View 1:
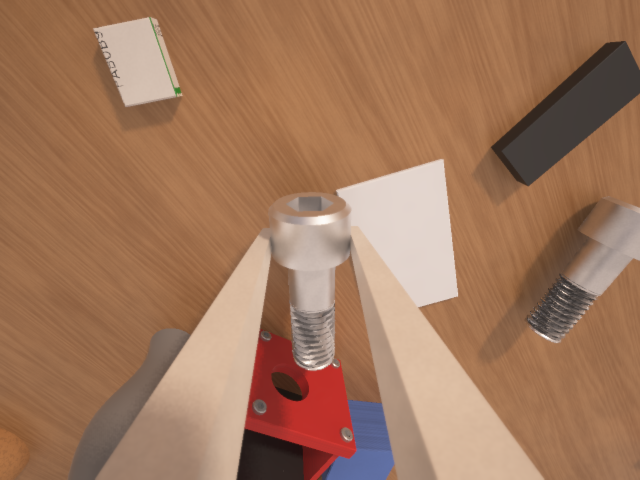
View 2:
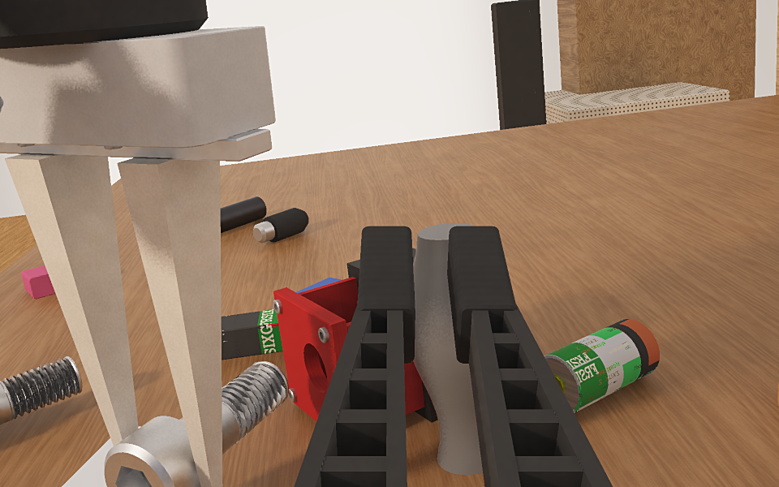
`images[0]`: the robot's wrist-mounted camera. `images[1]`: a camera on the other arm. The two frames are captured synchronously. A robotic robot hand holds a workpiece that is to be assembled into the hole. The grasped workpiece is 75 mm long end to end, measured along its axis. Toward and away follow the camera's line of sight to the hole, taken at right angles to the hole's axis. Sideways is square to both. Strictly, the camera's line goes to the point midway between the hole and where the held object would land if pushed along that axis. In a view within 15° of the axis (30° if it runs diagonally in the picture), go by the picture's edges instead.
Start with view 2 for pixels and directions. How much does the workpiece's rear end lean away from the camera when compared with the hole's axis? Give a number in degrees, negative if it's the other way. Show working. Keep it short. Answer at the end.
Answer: If it were straight, the workpiece would be seen about 73° from end-on
It's seen about 45° from end-on
Its rear end leans 73 - 45 = 28° nearer to the camera, so its tip points further from the camera
=> -28
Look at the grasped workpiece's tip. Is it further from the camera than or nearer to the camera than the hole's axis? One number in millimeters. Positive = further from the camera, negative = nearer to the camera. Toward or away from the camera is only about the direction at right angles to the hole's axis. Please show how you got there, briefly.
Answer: View 2: tip at [269, 382], hole at [315, 367]
View 1: tip at [313, 355], hole at [290, 381]
Let g be the gap along the axis, d the offset away from view 2's camera, and s the offset downward in view 2
s ≈ -0.6 mm
In view 2 it looks 19.1 mm out along the axis: 0.94 g + 0.35 d = 19.1
In view 1 it looks 1.2 mm across the axis (right is positive): 0.56 d - 0.83 s = 1.2
Solving: g = 19.9 mm, d = 1.3 mm
=> 1.3
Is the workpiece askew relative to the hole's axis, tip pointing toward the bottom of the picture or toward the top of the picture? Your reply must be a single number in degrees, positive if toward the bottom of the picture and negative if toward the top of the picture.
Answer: -14
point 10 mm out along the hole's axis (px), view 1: [300, 368]
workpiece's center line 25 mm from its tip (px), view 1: [312, 312]
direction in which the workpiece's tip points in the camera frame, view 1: [0.01, 0.90, 0.44]
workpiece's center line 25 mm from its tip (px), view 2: [231, 412]
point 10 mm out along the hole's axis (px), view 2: [293, 375]
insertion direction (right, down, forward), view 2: [0.85, -0.24, 0.48]
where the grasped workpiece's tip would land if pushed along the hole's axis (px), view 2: [313, 366]
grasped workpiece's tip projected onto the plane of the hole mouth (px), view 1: [292, 382]
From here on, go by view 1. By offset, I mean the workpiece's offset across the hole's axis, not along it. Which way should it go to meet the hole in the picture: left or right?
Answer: Left
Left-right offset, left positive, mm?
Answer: -1.2 mm
